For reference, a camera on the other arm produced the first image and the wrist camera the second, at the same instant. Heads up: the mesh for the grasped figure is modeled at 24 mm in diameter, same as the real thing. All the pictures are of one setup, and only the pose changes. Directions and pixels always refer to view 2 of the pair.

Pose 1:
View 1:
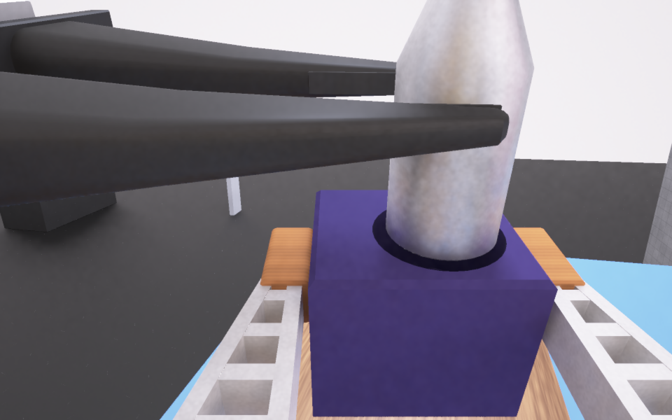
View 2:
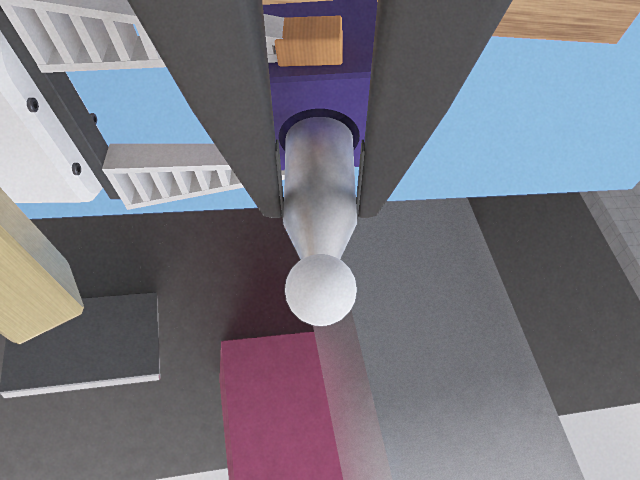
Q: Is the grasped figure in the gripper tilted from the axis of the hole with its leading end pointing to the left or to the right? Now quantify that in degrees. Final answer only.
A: 0°
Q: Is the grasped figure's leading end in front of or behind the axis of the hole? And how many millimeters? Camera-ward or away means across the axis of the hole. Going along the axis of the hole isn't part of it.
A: 0 mm
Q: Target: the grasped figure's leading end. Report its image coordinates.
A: [319, 139]
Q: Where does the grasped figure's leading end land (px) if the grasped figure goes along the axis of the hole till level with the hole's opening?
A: [319, 138]
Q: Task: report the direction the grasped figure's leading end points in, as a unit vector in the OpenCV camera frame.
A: [-0.01, -0.85, 0.53]

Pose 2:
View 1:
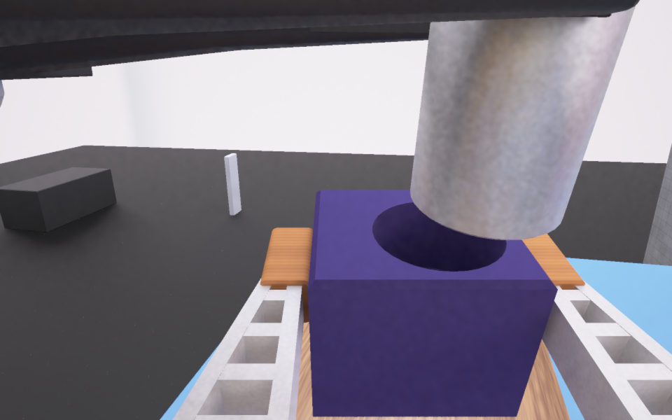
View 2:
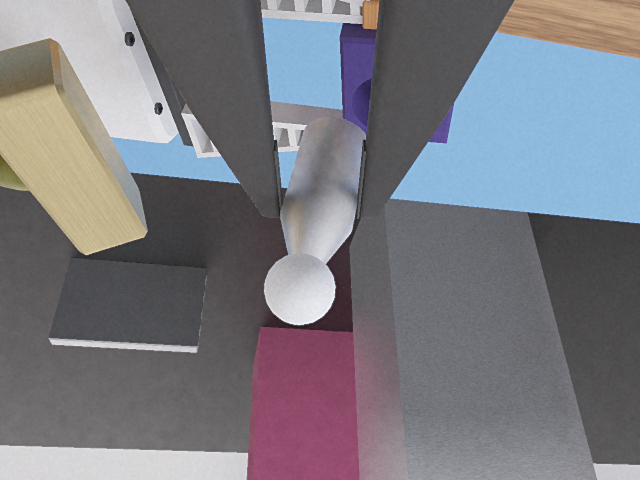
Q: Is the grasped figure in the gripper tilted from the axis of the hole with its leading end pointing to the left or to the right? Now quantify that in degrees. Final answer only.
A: 2° right
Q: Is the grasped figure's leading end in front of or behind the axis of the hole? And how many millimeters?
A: 4 mm behind
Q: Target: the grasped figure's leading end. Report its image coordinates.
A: [336, 140]
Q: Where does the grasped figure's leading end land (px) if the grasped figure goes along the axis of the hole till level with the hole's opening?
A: [342, 105]
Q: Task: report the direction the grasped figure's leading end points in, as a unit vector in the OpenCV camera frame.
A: [0.20, -0.84, 0.50]

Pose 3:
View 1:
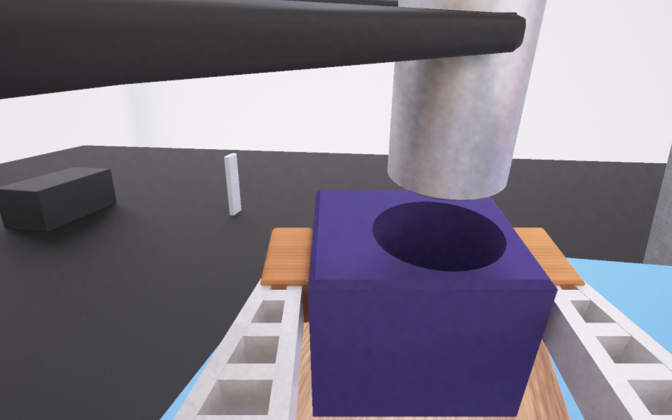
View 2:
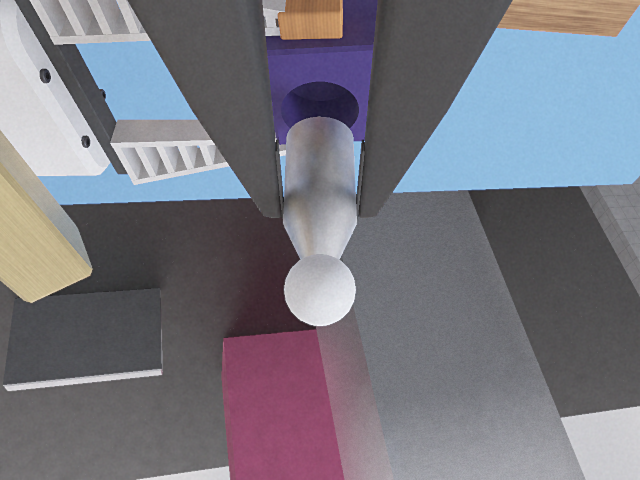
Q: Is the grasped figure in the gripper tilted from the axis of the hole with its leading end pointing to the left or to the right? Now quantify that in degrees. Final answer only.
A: 0°
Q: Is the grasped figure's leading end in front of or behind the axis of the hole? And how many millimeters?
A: 0 mm
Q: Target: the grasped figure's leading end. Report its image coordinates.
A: [319, 139]
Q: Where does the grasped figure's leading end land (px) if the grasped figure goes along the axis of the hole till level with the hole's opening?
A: [319, 111]
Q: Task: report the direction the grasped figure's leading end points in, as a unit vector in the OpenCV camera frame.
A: [0.00, -0.85, 0.53]

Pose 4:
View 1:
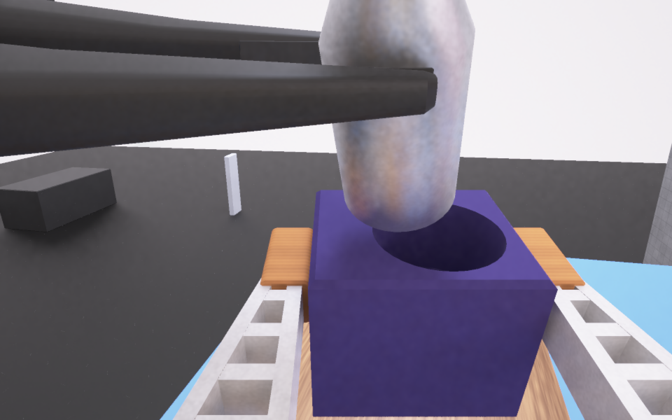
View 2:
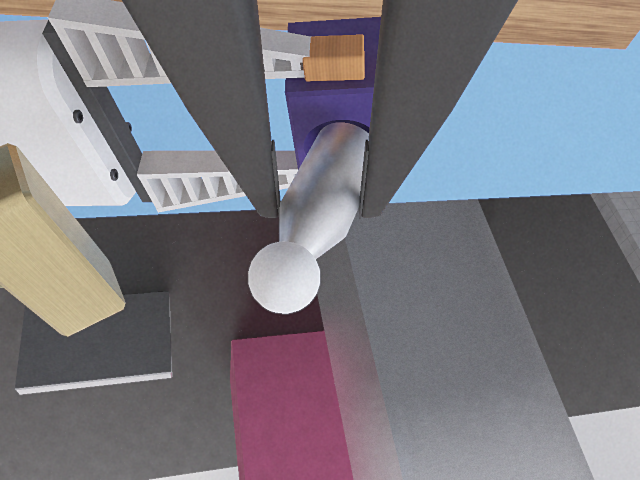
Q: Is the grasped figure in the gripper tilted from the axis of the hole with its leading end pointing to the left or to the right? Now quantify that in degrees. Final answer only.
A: 20° right
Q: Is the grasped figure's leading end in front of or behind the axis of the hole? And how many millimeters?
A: 9 mm in front
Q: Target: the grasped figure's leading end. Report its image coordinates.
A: [348, 148]
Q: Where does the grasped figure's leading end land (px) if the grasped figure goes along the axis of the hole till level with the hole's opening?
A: [347, 129]
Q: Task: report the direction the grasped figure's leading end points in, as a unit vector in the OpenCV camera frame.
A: [0.35, -0.74, 0.58]

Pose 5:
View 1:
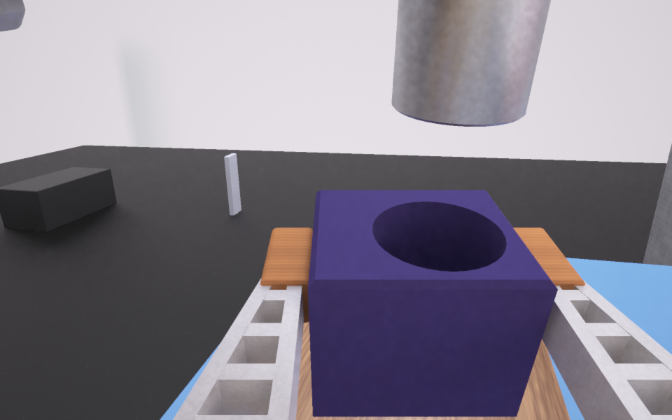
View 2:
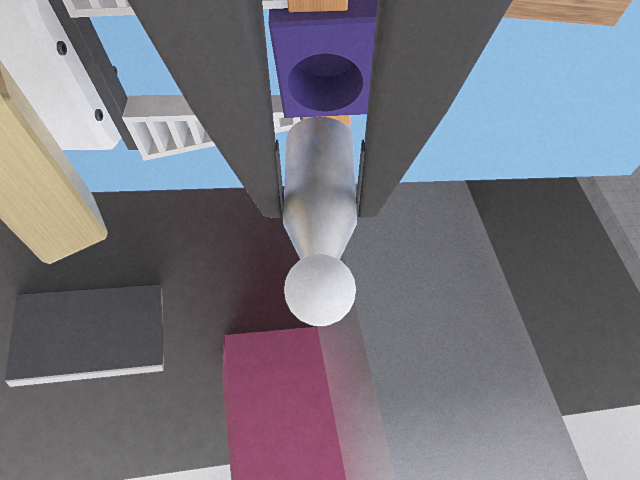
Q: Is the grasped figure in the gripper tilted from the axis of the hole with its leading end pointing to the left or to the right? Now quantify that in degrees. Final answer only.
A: 0°
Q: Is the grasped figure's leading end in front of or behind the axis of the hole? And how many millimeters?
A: 0 mm
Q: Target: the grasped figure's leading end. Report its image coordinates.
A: [319, 139]
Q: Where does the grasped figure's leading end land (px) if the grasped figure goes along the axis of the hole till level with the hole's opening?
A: [319, 83]
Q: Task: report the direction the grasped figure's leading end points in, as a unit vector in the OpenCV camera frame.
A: [0.00, -0.85, 0.53]
